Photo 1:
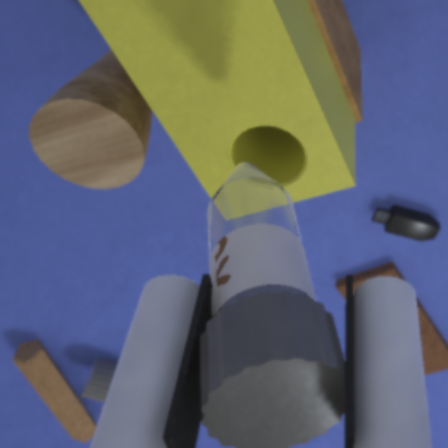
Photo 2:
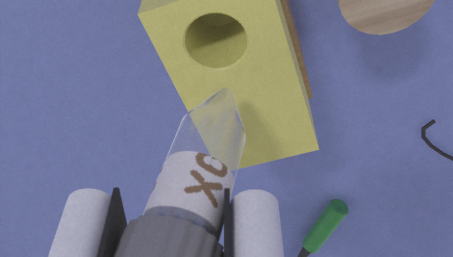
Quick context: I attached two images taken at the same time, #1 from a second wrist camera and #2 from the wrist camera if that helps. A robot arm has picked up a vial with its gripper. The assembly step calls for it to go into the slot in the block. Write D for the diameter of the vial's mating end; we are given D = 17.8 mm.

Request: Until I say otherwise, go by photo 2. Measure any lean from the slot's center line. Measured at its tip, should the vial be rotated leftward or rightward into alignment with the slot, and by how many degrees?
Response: Leftward, 12°
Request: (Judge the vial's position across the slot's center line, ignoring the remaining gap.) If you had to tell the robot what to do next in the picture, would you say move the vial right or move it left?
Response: I'd say move it left.
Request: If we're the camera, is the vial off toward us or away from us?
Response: away from us
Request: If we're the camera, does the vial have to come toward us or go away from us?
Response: toward us
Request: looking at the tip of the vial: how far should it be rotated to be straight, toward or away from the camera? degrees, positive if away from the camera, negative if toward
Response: +5°
